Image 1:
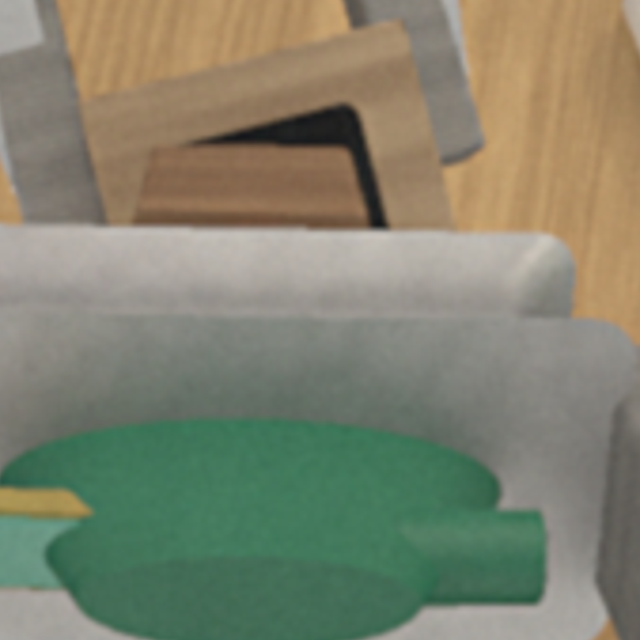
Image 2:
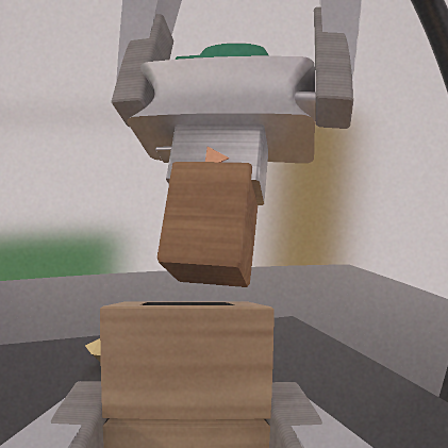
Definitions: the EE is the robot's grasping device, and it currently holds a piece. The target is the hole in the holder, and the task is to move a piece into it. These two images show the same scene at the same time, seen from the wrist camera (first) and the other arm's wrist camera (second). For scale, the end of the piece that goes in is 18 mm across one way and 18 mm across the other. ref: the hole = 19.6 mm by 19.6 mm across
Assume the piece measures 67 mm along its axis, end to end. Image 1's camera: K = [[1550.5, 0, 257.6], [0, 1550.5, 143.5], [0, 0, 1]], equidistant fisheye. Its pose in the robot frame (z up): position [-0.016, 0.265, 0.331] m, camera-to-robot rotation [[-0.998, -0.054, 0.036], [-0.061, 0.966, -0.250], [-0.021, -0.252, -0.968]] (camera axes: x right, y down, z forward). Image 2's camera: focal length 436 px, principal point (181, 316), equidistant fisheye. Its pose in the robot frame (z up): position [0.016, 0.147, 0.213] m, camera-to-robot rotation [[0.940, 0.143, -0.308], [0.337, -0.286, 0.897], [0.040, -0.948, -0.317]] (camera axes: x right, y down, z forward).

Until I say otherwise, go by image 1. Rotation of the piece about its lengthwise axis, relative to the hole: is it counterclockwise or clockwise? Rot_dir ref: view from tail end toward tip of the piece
Clockwise
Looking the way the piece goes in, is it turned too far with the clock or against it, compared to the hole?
With it
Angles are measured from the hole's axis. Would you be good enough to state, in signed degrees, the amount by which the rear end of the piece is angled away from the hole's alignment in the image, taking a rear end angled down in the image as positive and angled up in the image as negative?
+13.5°
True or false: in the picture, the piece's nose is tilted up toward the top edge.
True
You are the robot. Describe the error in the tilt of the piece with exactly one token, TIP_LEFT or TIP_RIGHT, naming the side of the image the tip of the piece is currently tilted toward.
TIP_RIGHT
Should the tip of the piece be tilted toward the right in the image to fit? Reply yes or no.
no
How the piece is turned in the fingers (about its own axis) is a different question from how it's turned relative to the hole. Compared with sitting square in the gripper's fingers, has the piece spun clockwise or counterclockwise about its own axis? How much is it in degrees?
0.0 degrees
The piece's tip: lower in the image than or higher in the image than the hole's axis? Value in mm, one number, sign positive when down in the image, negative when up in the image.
1.3
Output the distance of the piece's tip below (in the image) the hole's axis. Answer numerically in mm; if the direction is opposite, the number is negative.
1.3
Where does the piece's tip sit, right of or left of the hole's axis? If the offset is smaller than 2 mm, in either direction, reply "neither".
Left
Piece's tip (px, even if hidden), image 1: (248, 240)
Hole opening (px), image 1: (284, 223)
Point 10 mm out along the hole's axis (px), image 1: (296, 227)
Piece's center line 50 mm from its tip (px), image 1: (249, 467)
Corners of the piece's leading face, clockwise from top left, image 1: (155, 147), (345, 150), (339, 329), (155, 326)
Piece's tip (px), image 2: (205, 275)
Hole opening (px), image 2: (186, 303)
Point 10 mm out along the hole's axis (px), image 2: (187, 258)
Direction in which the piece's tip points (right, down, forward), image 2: [-0.14, 0.98, -0.14]
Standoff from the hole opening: 6.3 mm
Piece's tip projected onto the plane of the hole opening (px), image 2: (205, 303)
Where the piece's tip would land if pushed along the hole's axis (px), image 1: (243, 236)
